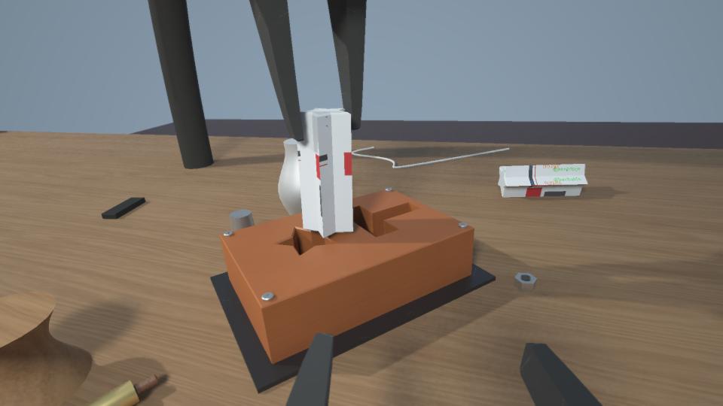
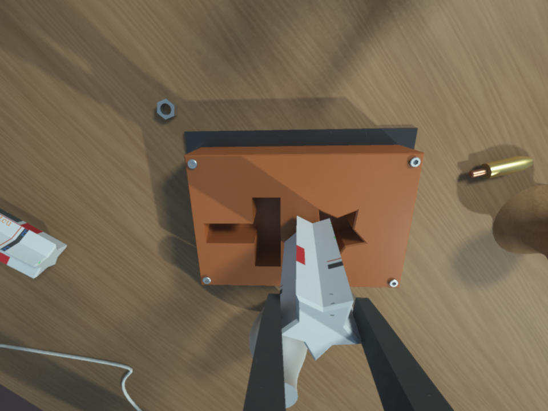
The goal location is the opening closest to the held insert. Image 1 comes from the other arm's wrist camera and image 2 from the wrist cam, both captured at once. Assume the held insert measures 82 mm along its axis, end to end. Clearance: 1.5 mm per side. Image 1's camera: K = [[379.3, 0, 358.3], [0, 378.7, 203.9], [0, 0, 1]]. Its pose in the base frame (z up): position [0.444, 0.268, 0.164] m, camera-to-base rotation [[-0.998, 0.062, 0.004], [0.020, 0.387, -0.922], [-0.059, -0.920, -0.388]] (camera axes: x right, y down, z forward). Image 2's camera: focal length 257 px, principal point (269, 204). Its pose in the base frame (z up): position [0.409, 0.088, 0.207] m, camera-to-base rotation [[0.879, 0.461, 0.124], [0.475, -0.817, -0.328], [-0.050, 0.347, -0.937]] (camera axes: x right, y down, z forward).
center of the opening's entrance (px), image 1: (307, 238)
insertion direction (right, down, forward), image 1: [0.06, 0.92, 0.39]
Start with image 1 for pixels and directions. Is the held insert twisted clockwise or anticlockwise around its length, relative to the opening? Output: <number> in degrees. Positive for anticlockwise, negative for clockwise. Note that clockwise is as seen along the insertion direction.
-4
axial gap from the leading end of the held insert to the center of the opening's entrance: 2 mm
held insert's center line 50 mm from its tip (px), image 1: (326, 160)
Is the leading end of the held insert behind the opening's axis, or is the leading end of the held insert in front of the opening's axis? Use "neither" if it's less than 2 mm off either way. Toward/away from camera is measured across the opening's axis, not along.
behind
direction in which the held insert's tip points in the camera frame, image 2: [0.10, -0.35, 0.93]
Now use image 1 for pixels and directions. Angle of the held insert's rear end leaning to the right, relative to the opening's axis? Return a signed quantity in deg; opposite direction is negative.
3
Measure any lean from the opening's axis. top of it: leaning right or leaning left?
right
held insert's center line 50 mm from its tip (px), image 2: (315, 280)
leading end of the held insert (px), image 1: (329, 228)
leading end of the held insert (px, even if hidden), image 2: (310, 236)
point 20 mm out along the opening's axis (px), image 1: (304, 212)
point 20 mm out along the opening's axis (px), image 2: (342, 248)
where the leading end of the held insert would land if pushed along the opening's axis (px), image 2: (310, 234)
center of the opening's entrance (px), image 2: (336, 234)
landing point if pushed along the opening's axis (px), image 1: (330, 231)
